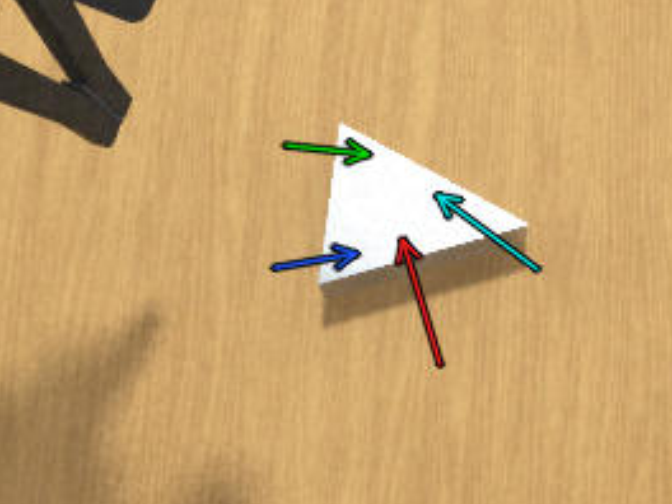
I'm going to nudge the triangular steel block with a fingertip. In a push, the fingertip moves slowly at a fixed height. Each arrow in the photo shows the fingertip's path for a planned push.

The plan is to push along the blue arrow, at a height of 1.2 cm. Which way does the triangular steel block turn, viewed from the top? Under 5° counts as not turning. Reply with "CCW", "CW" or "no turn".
CCW
